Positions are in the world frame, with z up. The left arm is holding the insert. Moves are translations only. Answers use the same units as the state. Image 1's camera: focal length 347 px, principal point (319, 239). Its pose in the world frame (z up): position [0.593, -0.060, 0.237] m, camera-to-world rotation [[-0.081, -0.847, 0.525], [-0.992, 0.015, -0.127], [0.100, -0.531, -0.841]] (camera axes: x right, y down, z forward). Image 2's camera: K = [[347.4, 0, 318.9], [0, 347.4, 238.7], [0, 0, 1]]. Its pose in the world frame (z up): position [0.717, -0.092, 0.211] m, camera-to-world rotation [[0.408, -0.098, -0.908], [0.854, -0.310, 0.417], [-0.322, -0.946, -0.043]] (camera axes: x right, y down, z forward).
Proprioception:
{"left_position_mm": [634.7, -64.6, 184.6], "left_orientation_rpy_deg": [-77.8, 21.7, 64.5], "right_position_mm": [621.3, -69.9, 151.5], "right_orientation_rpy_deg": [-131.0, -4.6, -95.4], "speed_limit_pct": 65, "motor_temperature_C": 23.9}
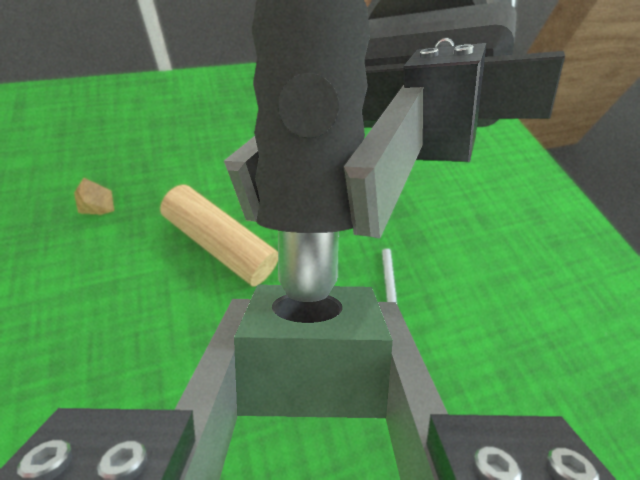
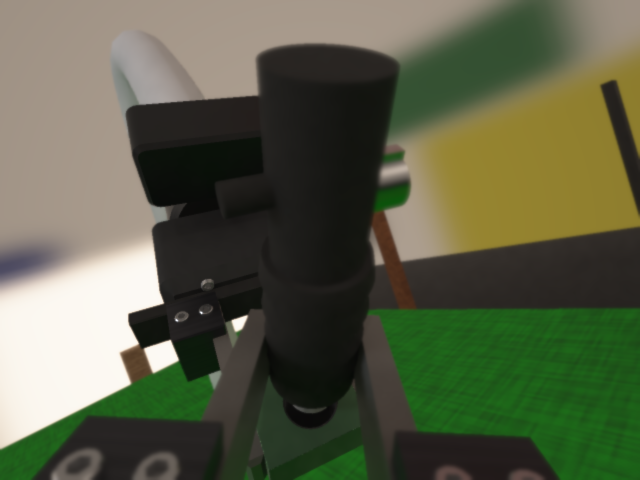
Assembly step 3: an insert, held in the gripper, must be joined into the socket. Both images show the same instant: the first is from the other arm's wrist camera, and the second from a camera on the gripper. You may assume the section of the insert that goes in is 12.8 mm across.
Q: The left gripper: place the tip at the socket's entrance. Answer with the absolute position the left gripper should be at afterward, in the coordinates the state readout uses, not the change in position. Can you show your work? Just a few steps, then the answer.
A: Now at [634.7, -64.6, 184.6]
Move by [-2.1, 0.0, -2.3]
x: 634.7 - 2.1 = 632.6
y: -64.6 + 0.0 = -64.6
z: 184.6 - 2.3 = 182.3
Answer: [632.6, -64.6, 182.3]
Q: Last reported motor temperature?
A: 23.9 C
